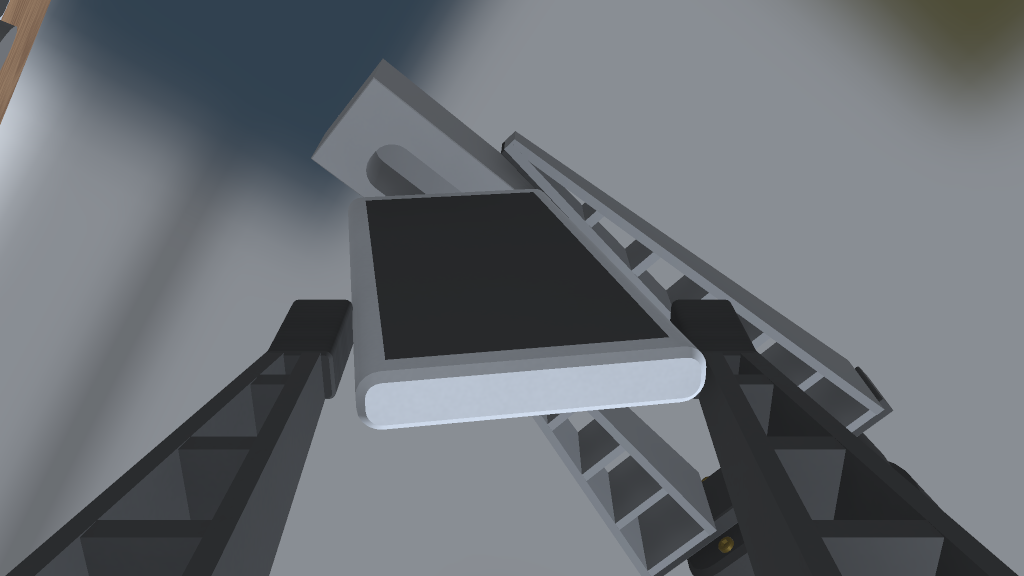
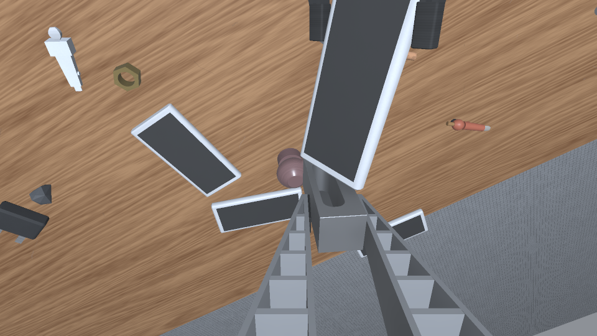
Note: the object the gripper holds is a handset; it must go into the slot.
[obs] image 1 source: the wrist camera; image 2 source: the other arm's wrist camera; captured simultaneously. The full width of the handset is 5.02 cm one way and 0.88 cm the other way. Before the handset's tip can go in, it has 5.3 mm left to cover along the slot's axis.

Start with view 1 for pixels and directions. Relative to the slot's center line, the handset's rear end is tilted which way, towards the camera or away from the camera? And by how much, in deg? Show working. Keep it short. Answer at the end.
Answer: Tip at (449, 209)
50 mm back along its center line: (477, 266)
If it were straight, that would be at (442, 291)
The difference has a component of 25.8 px towards the camera
At about 4.54 px/mm, that's 25.8 / 4.54 = 5.7 mm
Its rear end leans asin(5.7 / 50) = 7° that way, so its tip points away from the camera
Answer: towards, 7 degrees
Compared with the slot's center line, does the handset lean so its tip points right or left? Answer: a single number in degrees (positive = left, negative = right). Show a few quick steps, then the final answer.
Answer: Tip at (449, 209)
50 mm back along its center line: (477, 266)
If it were straight, that would be at (442, 291)
The difference has a component of 32.8 px right
At about 4.98 px/mm, that's 32.8 / 4.98 = 6.6 mm
Its rear end leans asin(6.6 / 50) = 8° that way, so its tip points left
Answer: 8
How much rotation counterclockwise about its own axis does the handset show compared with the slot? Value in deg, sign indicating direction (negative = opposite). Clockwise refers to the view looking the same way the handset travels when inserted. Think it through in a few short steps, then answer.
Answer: Across its tip, its midline runs from (353, 214) to (541, 204)
Matched to the slot, that would run from (372, 151) to (520, 262)
So it's rolled about 40° counterclockwise
Answer: 40
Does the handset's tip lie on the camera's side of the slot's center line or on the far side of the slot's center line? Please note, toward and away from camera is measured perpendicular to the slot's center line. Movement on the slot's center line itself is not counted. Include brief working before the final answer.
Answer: View 1: tip at (449, 209), slot at (457, 219)
View 2: tip at (329, 171), slot at (326, 182)
Let g be the gap along the axis, d the offset away from view 1's camera, and s the offset to the right in view 1
s ≈ -2.3 mm
In view 1 it looks -2.6 mm out along the axis: 0.34 g + 0.94 d + 0.01 s = -2.6
In view 2 it looks 7.1 mm out along the axis: 0.86 g - 0.37 d - 0.34 s = 7.1
Solving: g = 5.3 mm, d = -4.7 mm
Answer: camera's side
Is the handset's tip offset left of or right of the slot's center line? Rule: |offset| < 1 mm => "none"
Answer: left
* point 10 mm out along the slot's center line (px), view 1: (456, 233)
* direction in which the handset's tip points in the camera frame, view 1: [-0.18, -0.31, 0.93]
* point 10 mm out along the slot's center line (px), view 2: (327, 168)
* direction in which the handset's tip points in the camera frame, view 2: [-0.18, 0.86, 0.48]
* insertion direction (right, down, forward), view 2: [-0.01, 0.88, 0.47]
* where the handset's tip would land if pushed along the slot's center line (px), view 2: (329, 178)
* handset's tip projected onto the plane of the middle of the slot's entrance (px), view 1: (449, 202)
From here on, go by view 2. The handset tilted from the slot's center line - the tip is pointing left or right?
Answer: left
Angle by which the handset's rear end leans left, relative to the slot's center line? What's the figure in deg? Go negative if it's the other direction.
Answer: -10
